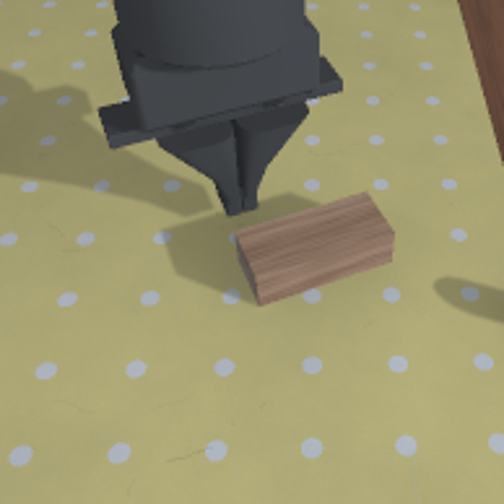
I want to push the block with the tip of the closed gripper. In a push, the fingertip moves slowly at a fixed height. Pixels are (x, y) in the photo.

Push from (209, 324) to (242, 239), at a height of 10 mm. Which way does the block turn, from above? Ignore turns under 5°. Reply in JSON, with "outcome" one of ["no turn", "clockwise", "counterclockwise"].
{"outcome": "clockwise"}

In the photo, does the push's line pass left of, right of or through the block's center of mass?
Left of it

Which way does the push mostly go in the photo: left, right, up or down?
up
